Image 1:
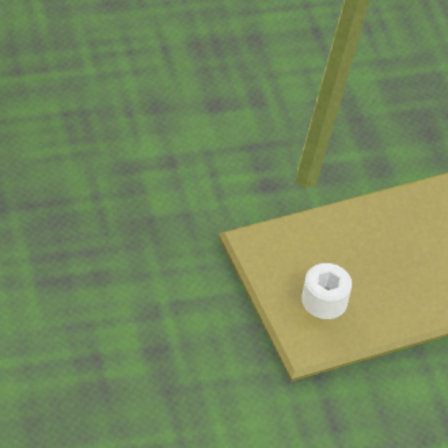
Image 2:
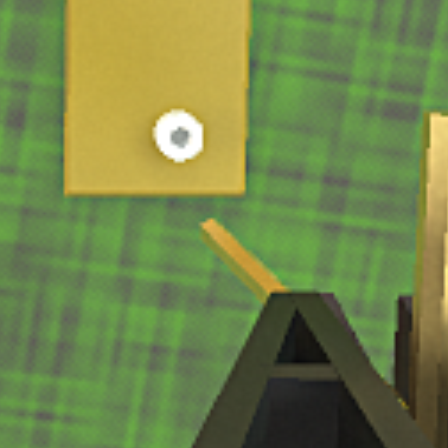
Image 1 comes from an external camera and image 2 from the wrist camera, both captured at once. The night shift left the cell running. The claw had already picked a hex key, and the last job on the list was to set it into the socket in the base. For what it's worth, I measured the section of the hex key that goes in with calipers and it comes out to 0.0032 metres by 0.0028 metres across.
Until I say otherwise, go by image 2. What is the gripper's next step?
Swing the hex key's tail end 5 degrees to the left, pivoting on its tip. Move the hex key 1 mm to the left and 8 mm toward the top of the picture. Then slide it straight in.
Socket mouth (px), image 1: (329,280)
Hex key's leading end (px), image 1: (306,179)
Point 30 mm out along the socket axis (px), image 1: (358,145)
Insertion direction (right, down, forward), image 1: [-0.05, 0.67, 0.74]
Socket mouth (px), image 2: (180,138)
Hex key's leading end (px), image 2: (210,230)
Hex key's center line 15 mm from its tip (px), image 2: (238,258)
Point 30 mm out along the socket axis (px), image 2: (209,177)
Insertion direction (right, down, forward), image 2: [-0.10, -0.15, 0.98]
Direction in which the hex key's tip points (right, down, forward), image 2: [-0.18, -0.14, 0.97]
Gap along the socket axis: 27 mm
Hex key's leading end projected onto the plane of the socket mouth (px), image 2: (185,189)
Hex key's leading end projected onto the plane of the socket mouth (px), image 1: (283,298)
